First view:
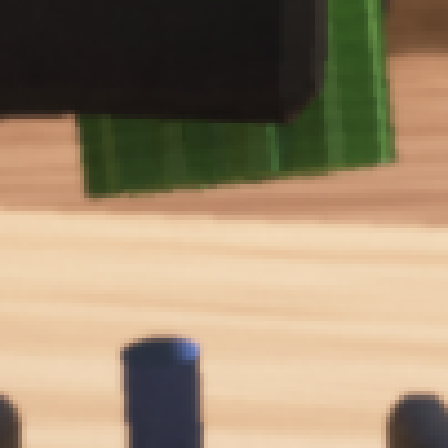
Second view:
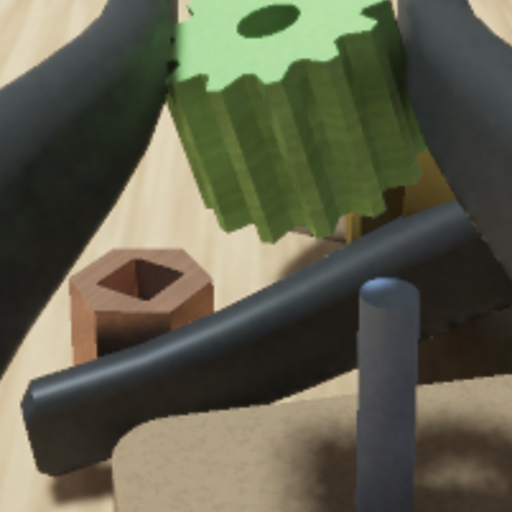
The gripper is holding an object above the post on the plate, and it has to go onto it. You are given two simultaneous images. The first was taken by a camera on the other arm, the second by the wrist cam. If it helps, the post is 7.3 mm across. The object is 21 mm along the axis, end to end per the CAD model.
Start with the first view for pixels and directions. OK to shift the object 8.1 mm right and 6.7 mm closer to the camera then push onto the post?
Not yet. That move goes the wrong way. Swing the object's upper end 4.0° right and 18.0° closer to the camera, pivoting on its lower end. Shift the object 8.1 mm left and 6.7 mm closer to the camera. Then push it straight on.
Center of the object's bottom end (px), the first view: [240, 180]
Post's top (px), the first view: [160, 351]
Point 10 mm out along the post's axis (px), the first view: [153, 248]
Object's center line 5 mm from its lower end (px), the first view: [234, 126]
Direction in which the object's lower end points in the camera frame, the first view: [0.11, 0.99, 0.12]
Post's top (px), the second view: [389, 293]
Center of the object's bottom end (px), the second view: [316, 167]
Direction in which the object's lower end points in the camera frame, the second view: [0.27, 0.87, 0.41]
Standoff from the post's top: 13.9 mm
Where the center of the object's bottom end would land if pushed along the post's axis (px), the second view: [315, 269]
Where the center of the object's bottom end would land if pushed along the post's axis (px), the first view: [244, 320]
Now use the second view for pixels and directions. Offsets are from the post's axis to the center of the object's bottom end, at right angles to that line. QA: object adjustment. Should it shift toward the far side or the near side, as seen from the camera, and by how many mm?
Near side, 5.3 mm
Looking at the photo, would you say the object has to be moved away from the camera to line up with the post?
No
